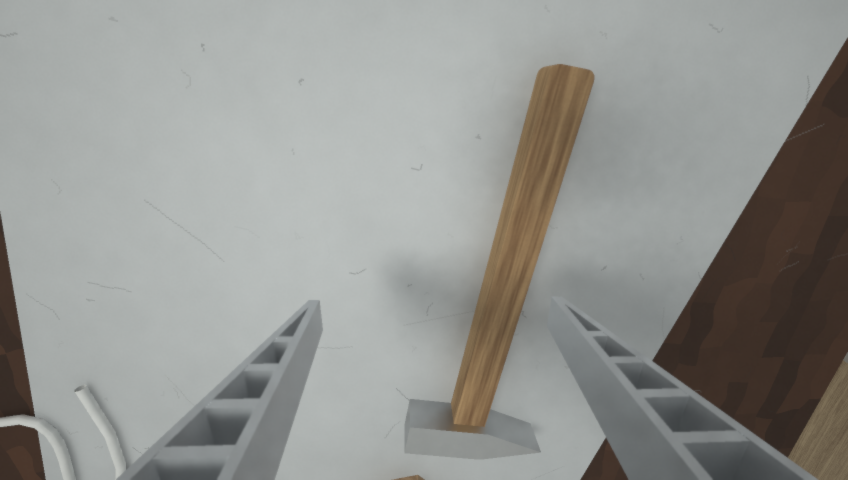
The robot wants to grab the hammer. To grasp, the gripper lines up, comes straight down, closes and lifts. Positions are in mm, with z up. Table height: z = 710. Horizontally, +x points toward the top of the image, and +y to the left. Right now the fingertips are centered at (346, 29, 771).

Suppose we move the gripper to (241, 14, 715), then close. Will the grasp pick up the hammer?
Yes.

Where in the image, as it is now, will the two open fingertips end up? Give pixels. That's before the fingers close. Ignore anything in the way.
(384, 406) and (519, 403)

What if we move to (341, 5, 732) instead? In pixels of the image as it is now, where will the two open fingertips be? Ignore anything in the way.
(391, 276) and (567, 274)

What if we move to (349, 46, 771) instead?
(273, 308) and (505, 305)
